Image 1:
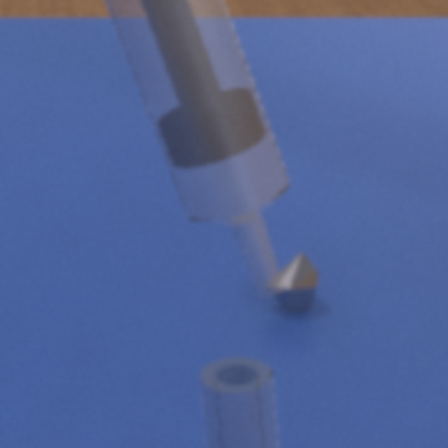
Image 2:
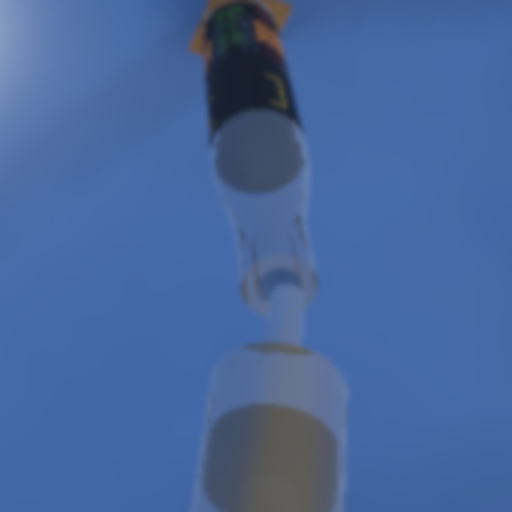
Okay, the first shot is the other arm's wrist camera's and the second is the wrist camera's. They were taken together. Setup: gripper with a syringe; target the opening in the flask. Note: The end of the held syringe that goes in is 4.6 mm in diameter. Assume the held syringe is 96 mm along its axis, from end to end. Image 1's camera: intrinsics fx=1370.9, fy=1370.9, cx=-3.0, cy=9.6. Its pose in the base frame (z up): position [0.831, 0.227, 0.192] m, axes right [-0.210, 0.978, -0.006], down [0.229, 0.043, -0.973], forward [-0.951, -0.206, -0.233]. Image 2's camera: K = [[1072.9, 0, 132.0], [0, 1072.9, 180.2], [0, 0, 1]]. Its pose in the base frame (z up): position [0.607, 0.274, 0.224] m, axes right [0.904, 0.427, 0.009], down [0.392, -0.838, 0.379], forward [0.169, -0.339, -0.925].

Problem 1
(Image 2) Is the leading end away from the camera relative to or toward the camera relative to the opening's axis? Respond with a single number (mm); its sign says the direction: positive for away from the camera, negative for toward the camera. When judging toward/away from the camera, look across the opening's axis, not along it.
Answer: -6.4

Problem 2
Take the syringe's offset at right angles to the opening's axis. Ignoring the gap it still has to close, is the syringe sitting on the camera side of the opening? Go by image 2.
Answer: Yes

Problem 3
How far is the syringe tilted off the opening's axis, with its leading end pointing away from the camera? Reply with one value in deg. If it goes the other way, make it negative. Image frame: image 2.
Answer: -11

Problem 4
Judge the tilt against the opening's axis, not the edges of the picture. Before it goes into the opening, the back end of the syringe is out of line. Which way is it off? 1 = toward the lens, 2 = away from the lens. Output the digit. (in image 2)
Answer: 2

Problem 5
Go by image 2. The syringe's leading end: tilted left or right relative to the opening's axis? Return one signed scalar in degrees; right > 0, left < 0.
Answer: 11

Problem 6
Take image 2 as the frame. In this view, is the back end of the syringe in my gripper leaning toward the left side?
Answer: Yes

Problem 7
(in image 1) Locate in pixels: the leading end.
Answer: (271, 290)

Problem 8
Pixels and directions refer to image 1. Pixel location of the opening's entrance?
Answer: (236, 374)

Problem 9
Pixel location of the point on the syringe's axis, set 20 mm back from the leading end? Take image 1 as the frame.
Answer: (222, 158)

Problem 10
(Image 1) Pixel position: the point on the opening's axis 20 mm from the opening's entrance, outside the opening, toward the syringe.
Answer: (224, 240)

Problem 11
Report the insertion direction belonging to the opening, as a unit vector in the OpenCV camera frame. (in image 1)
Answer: [0.12, 0.97, 0.22]

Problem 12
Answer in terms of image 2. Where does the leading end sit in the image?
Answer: (287, 294)

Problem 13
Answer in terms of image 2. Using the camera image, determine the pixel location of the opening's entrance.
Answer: (279, 287)

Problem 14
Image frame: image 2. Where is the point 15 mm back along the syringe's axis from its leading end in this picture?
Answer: (278, 393)

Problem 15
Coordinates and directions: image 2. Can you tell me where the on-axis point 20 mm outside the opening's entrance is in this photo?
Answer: (294, 383)

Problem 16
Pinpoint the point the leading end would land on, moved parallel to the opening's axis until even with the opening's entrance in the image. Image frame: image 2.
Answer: (279, 246)

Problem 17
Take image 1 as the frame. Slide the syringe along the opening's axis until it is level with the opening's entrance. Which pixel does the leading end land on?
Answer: (277, 363)

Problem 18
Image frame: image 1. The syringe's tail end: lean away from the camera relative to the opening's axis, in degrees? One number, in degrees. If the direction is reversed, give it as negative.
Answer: 3

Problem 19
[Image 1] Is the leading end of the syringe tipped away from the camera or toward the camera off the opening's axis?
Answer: toward
